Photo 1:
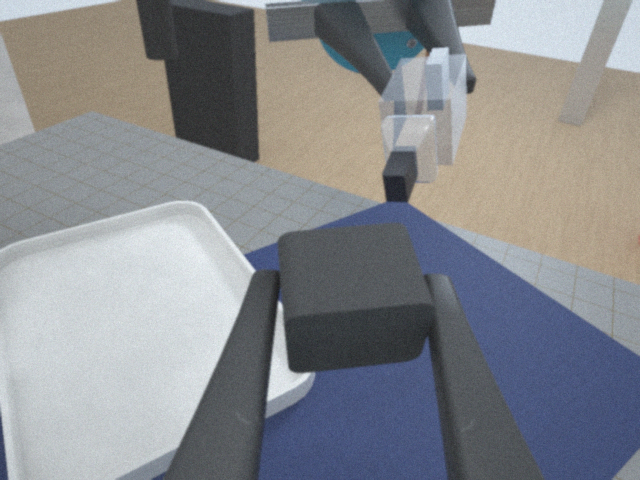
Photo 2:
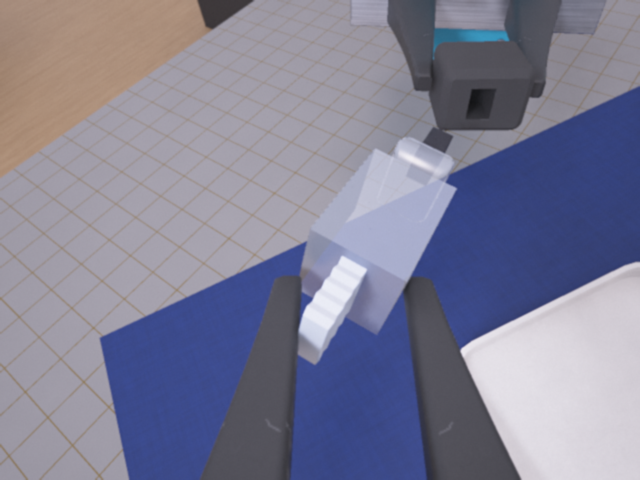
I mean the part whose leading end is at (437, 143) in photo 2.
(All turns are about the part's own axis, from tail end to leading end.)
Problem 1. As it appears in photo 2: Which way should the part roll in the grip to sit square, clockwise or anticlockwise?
anticlockwise
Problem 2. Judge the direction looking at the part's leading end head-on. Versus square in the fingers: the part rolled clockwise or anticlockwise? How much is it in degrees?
anticlockwise, 11°
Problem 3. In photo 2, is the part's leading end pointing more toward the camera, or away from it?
away
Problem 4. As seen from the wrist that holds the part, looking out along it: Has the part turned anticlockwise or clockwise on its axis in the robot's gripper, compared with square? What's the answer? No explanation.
clockwise
